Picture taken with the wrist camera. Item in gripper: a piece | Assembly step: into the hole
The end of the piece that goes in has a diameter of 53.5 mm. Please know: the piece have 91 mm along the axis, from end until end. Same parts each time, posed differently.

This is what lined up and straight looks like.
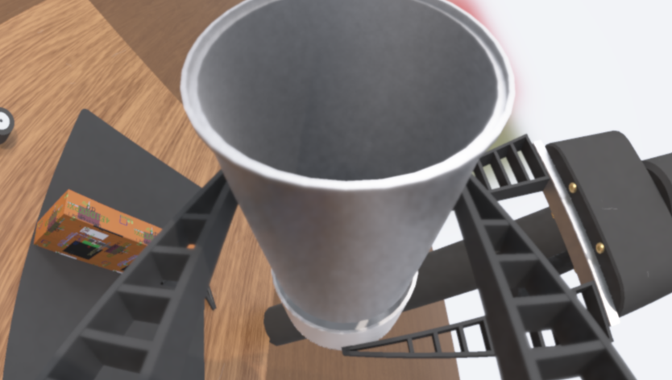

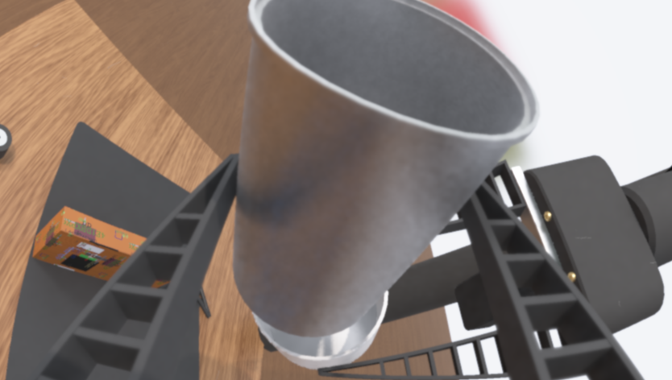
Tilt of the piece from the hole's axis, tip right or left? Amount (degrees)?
left, 18°

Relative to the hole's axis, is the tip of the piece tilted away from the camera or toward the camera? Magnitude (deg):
toward, 5°
